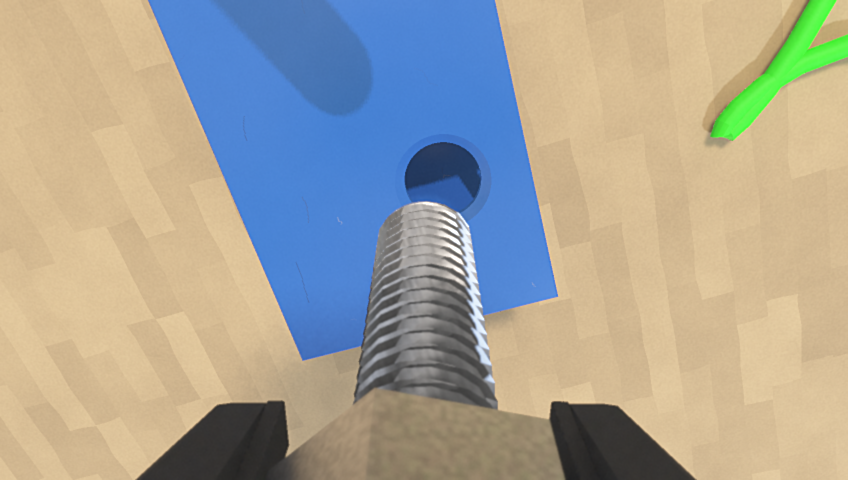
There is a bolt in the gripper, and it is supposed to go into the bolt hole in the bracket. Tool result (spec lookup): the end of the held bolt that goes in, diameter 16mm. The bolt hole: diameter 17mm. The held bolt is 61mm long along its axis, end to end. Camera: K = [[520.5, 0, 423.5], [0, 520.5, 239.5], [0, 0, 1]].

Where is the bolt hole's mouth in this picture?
(443, 182)

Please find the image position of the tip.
(424, 241)

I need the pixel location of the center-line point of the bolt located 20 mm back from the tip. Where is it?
(424, 317)

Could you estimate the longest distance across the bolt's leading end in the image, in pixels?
86

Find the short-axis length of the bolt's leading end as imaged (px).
74

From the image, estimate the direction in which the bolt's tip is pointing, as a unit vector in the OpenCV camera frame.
[0.00, -0.51, 0.86]

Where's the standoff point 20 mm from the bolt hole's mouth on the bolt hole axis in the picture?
(447, 210)

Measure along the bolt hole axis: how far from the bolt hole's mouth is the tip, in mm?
Unclear when looking along the axis: probably 26 to 39 mm. A side view would help.

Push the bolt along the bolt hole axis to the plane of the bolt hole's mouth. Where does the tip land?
(423, 194)

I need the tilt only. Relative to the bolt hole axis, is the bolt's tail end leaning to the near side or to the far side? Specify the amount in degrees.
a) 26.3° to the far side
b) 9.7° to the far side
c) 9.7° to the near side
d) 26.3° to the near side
b

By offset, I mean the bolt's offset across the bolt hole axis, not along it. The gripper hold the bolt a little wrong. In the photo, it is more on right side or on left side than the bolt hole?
Left side

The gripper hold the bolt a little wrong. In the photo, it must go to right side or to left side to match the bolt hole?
Right side

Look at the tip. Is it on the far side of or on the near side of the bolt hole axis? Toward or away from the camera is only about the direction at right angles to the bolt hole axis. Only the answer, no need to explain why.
Far side

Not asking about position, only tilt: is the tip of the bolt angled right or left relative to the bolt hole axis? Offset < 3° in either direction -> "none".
none
